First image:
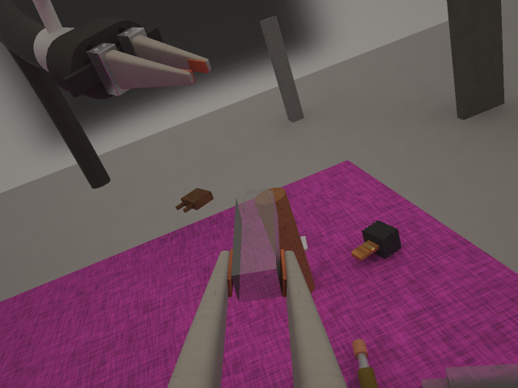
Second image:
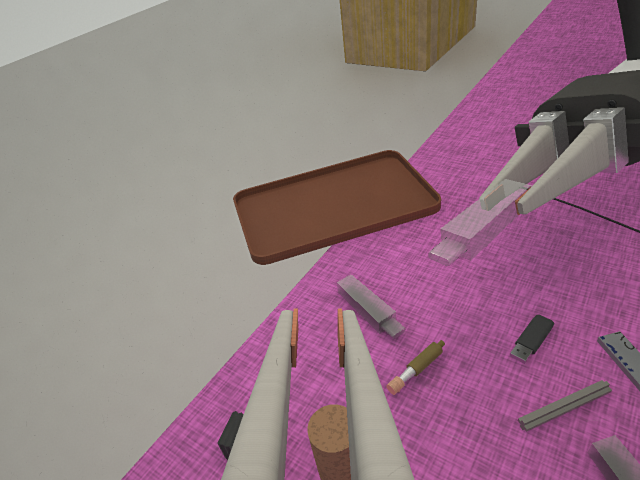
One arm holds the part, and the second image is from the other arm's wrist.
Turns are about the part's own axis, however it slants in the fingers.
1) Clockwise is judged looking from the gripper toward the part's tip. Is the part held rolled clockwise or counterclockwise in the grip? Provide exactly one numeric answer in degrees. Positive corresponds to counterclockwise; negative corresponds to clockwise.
11
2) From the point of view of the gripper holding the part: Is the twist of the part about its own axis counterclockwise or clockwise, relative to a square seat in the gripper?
counterclockwise
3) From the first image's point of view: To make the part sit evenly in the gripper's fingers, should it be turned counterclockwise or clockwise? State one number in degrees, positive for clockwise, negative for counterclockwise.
11
